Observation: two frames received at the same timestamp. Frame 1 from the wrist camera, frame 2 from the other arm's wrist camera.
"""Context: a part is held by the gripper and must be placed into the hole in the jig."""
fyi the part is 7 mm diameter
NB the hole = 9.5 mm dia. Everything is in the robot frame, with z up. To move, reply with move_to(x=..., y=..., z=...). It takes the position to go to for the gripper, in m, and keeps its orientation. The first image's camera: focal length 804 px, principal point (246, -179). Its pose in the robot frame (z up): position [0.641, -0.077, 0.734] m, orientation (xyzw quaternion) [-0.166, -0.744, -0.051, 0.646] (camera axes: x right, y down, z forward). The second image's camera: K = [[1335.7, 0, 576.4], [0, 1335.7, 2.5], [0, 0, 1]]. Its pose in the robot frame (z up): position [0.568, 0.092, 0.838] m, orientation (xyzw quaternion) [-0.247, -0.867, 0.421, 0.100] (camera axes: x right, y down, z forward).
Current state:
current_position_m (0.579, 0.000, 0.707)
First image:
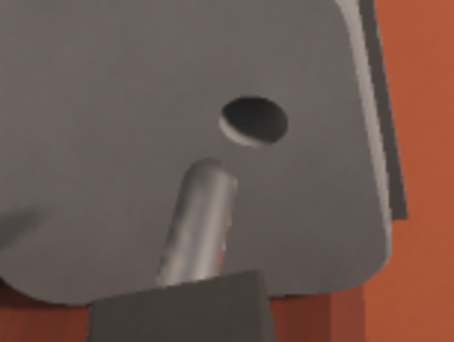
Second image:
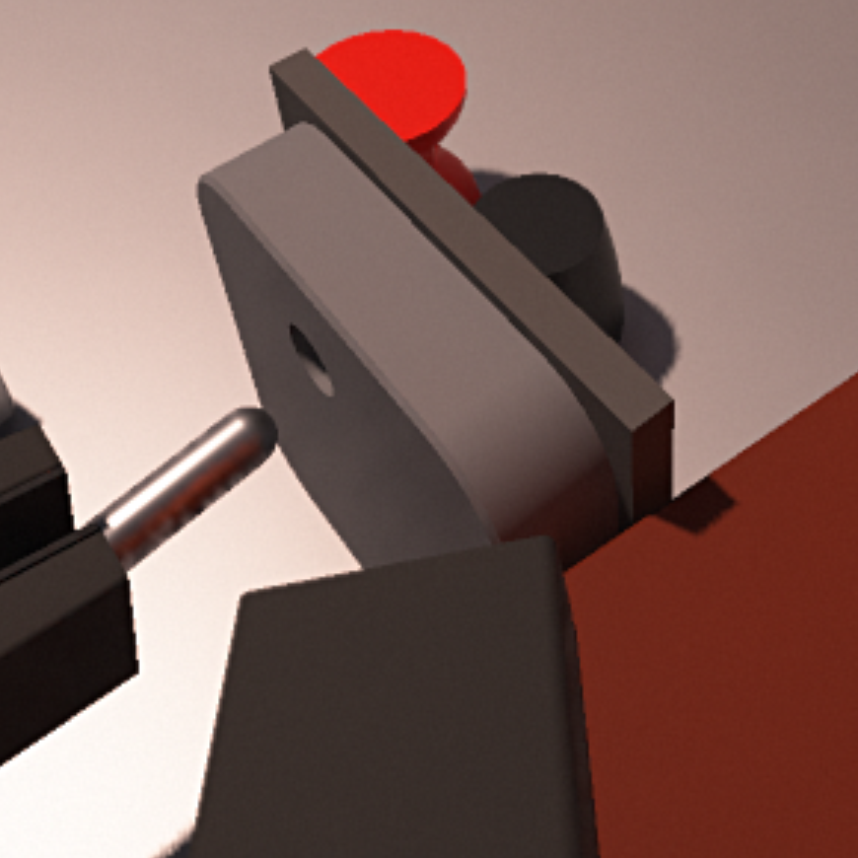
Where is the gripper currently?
(0.579, 0.000, 0.707)

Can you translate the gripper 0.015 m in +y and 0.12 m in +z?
move_to(x=0.579, y=0.015, z=0.827)
